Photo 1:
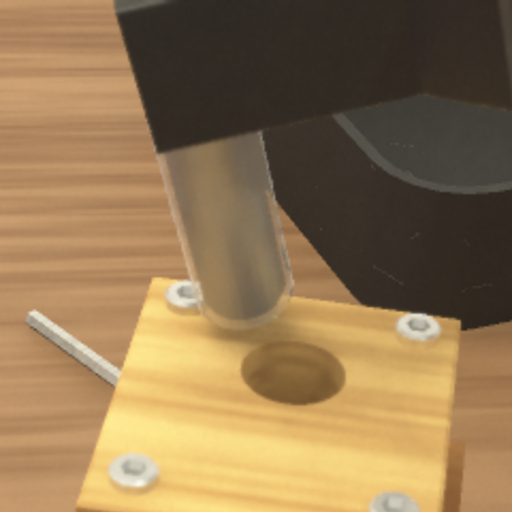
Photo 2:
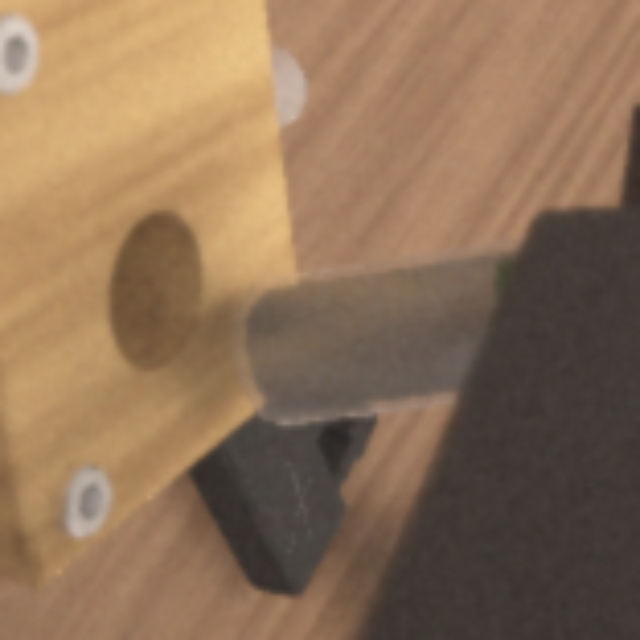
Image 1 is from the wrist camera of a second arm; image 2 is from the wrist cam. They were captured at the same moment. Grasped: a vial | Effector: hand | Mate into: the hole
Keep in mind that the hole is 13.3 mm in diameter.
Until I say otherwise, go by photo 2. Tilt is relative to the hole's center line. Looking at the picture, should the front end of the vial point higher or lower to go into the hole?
higher
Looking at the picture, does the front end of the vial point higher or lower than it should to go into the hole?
lower
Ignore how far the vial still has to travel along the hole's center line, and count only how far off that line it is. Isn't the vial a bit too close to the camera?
No
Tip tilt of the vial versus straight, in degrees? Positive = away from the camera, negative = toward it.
-5.6°
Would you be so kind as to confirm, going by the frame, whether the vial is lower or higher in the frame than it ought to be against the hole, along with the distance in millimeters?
Lower, 3.6 mm
